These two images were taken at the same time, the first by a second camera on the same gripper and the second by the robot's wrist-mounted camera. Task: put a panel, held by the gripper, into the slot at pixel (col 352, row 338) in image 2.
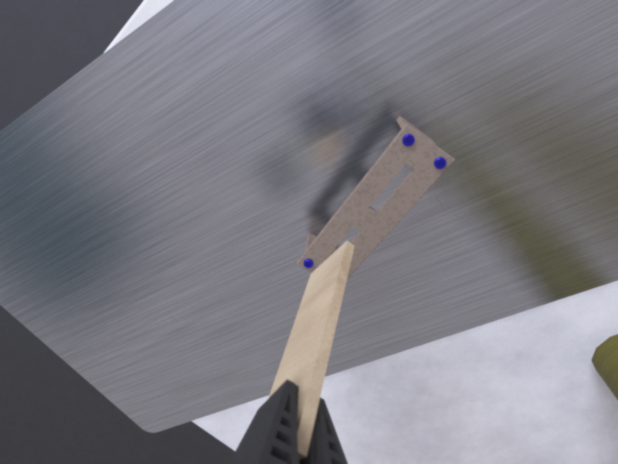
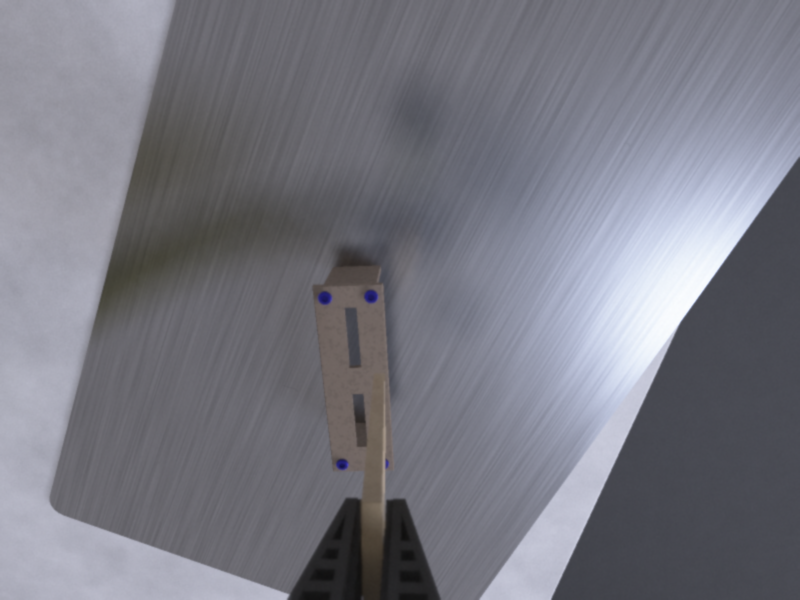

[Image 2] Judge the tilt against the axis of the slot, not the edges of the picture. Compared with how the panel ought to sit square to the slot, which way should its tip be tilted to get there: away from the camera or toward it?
Toward it
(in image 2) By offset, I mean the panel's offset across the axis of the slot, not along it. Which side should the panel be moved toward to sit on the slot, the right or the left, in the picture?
left
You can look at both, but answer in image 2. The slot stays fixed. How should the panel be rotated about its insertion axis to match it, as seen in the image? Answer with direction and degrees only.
counterclockwise 2.5 degrees
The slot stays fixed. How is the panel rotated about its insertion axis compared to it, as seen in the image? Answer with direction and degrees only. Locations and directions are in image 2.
clockwise 2.5 degrees
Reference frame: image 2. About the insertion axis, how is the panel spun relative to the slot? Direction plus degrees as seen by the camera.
CW 2.5°
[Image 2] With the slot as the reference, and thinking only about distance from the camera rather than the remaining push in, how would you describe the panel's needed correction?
Closer to the camera
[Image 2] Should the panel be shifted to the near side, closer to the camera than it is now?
Yes
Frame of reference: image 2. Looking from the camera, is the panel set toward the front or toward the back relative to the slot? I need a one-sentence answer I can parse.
It is set toward the back.
